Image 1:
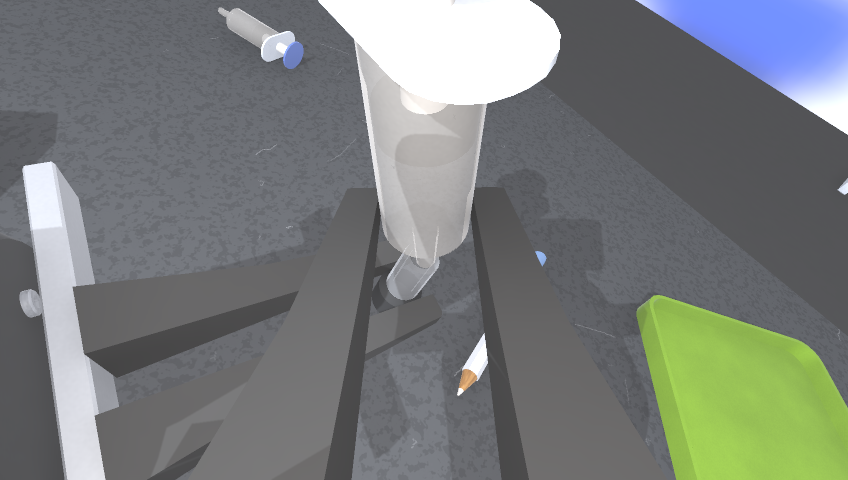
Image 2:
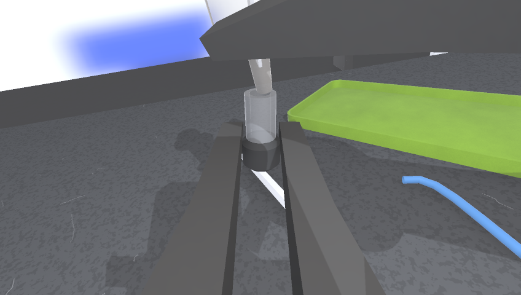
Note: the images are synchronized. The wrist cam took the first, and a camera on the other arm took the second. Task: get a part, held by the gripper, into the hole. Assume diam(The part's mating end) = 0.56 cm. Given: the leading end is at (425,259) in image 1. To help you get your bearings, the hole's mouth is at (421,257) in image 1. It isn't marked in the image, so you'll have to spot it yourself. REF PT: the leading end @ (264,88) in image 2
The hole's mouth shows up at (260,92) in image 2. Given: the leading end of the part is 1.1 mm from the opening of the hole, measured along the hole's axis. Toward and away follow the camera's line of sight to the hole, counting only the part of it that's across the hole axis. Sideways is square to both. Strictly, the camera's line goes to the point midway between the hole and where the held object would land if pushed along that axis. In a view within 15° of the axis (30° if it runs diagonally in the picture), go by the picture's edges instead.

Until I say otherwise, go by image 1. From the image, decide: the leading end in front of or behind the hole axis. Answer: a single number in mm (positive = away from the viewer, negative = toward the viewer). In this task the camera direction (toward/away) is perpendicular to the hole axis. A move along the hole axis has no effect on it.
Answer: -0.7
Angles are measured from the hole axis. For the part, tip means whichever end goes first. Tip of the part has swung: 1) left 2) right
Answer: 2
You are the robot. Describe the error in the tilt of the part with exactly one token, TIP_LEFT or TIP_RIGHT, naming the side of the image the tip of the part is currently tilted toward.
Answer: TIP_RIGHT
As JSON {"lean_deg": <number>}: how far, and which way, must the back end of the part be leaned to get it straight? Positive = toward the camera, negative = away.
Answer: {"lean_deg": -13.7}
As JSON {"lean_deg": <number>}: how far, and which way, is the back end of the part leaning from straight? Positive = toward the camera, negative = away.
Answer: {"lean_deg": 13.7}
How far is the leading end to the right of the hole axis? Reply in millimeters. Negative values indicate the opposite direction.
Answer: 1.0
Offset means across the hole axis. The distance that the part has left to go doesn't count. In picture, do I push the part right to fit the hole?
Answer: No
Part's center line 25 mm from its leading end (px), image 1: (425,192)
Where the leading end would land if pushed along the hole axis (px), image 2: (264,92)
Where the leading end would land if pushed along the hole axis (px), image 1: (423,262)
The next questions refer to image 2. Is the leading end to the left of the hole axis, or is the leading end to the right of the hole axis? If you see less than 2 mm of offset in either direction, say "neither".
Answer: neither
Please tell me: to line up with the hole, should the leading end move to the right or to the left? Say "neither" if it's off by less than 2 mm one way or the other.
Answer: neither
